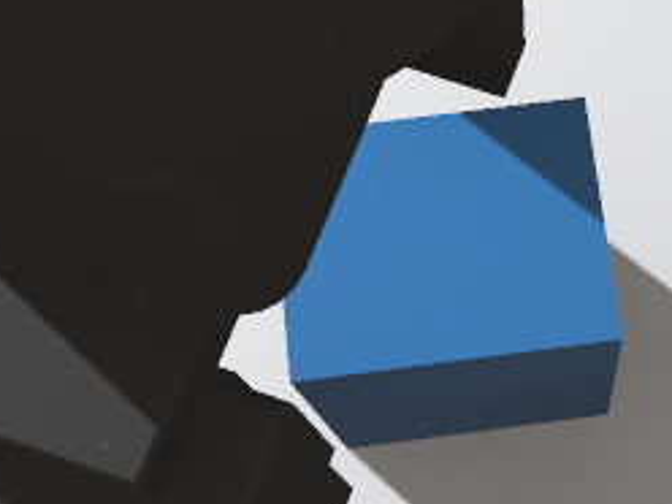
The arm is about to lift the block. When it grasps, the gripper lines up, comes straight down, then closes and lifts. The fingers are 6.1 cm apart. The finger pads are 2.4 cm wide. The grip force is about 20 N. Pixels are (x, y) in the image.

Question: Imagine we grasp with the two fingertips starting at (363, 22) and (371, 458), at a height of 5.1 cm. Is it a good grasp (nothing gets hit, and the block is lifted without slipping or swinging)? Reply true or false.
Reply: false
